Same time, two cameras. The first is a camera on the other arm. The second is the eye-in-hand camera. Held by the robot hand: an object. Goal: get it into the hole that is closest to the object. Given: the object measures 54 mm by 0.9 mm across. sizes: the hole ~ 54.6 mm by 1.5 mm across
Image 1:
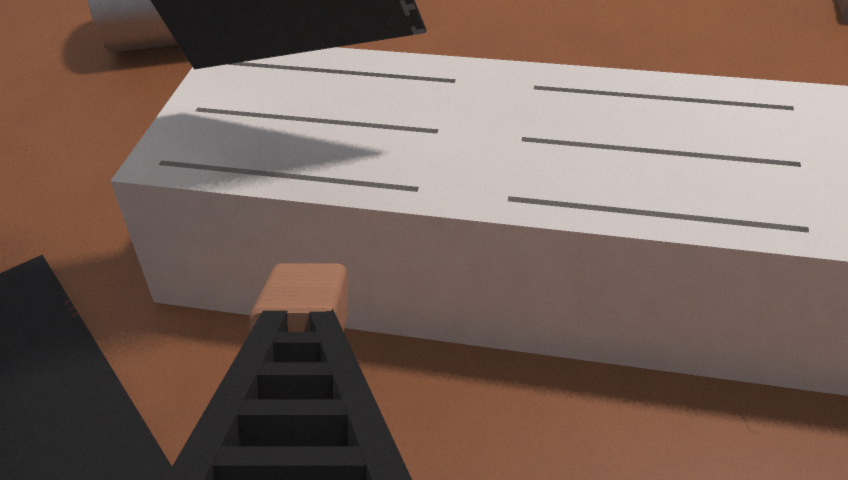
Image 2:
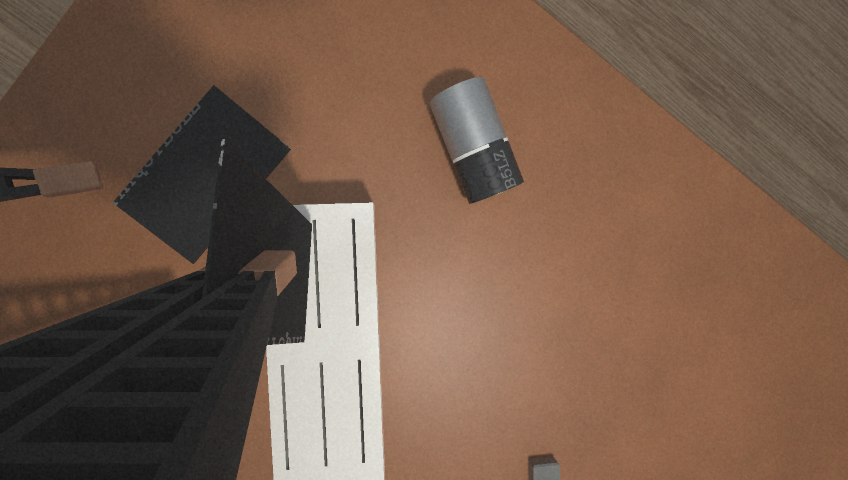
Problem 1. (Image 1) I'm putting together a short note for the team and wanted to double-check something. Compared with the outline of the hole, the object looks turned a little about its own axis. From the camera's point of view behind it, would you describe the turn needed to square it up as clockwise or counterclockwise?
Counterclockwise
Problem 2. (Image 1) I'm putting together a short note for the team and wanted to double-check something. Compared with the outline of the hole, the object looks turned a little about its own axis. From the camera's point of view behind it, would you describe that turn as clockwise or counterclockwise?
Clockwise
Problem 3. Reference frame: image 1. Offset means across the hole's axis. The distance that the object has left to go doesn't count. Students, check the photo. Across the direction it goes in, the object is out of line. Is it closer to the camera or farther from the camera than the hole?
Closer
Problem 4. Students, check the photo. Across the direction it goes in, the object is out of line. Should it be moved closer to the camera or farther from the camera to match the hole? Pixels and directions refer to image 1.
Farther
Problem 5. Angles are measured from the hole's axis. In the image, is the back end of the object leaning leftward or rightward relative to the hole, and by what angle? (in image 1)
Leftward, 17°
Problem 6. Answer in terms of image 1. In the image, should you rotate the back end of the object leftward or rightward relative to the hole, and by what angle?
Rightward, 17°
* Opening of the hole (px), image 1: (313, 120)
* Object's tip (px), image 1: (304, 51)
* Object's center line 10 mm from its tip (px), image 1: (282, 10)
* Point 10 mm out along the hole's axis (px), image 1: (307, 80)
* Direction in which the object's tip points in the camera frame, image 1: [0.34, 0.67, 0.66]
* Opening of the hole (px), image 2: (316, 274)
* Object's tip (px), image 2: (307, 281)
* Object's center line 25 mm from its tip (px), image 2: (289, 273)
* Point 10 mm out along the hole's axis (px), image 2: (313, 277)
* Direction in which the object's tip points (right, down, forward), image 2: [0.00, 0.23, 0.97]
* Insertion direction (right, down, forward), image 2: [-0.10, -0.05, 0.99]
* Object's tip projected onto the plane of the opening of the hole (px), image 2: (314, 275)
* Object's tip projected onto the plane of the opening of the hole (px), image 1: (315, 124)
